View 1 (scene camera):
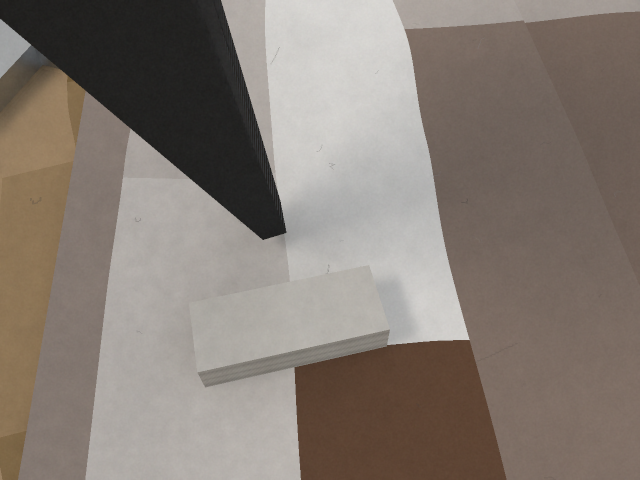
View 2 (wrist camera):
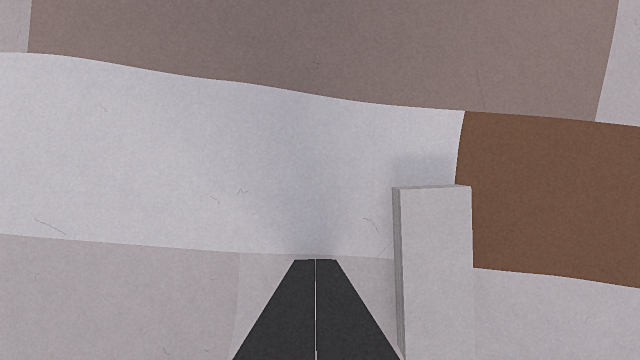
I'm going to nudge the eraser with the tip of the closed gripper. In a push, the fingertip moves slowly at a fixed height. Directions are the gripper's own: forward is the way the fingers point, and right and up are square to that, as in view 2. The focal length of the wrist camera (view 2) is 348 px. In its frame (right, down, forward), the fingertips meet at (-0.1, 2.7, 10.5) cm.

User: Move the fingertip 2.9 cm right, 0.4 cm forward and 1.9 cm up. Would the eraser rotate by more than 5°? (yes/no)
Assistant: yes

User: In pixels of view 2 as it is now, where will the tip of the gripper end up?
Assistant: (411, 202)

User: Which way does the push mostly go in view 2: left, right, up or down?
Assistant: right

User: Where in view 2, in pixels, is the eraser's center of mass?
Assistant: (431, 270)

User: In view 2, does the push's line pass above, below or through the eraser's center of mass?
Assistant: Above it
